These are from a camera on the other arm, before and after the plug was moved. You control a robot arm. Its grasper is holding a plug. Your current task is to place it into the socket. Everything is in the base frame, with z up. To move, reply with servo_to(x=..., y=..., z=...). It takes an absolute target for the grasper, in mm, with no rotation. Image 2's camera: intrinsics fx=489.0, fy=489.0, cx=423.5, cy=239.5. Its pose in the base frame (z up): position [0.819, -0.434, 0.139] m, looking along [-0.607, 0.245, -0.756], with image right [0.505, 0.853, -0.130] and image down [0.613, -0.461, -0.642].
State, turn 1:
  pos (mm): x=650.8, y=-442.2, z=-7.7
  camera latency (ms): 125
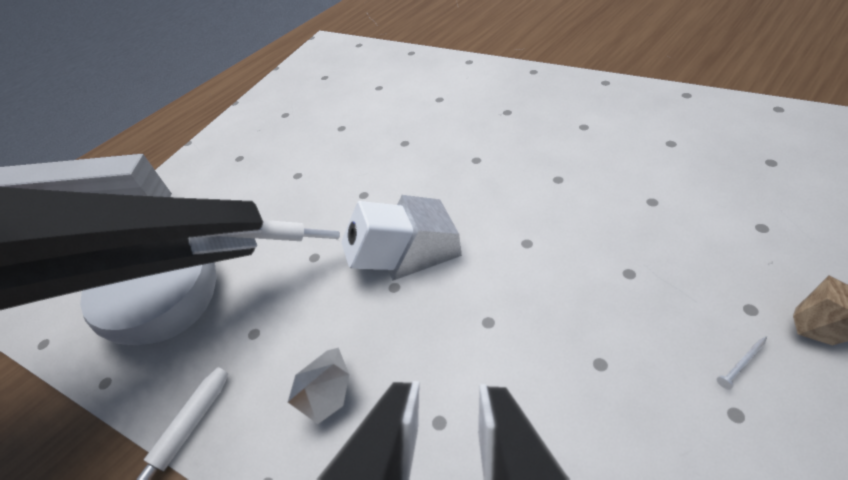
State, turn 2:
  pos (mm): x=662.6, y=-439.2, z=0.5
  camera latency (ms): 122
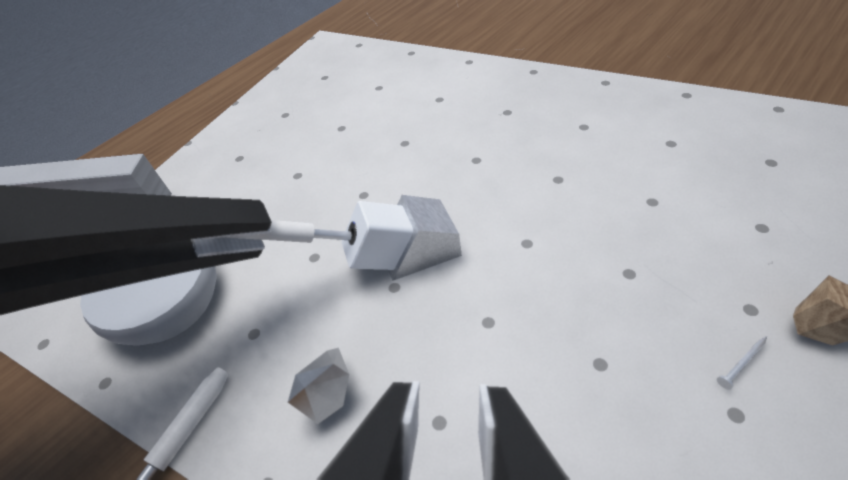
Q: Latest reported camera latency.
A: 122 ms
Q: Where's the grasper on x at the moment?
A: 662.6 mm
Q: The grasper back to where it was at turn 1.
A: servo_to(x=650.8, y=-442.2, z=-7.7)
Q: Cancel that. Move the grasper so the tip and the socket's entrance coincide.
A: servo_to(x=662.7, y=-438.2, z=1.9)
